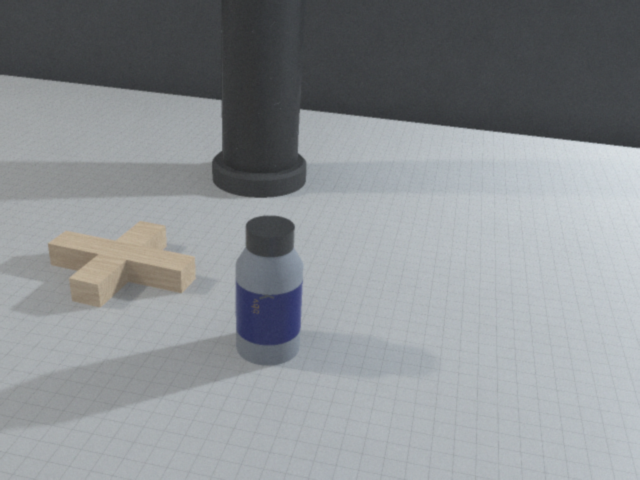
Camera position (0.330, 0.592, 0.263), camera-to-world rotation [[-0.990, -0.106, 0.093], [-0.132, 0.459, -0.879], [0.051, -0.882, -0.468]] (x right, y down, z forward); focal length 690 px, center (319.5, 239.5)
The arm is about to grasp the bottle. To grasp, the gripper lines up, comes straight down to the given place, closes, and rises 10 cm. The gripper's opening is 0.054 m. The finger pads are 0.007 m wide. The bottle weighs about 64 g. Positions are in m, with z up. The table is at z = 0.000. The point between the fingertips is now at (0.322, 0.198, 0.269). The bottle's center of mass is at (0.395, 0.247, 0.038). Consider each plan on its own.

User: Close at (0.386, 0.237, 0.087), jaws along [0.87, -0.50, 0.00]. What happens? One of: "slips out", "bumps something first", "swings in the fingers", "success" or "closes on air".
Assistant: closes on air

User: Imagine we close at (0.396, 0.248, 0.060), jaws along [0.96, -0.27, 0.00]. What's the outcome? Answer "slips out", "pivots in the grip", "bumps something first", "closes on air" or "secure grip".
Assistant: secure grip

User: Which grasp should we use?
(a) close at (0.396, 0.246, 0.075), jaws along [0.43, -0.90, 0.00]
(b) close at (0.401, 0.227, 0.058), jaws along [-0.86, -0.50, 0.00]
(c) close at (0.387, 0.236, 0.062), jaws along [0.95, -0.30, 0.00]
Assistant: (a)

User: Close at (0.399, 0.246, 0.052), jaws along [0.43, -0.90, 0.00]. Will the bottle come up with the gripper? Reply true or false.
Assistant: true

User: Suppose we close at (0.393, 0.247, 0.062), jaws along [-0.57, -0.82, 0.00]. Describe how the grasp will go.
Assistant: It's held firmly, and lifts cleanly.

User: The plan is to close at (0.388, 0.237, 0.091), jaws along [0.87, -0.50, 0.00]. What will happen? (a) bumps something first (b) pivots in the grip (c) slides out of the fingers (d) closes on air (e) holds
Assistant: d

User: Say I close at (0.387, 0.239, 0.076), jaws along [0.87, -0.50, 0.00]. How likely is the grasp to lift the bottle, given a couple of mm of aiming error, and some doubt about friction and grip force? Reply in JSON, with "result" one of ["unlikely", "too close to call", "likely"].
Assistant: {"result": "too close to call"}

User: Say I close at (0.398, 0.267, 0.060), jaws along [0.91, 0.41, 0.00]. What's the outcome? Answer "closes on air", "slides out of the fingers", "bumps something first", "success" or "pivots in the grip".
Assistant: slides out of the fingers

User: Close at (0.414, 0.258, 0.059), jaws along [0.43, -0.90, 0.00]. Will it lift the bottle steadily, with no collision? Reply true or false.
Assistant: false
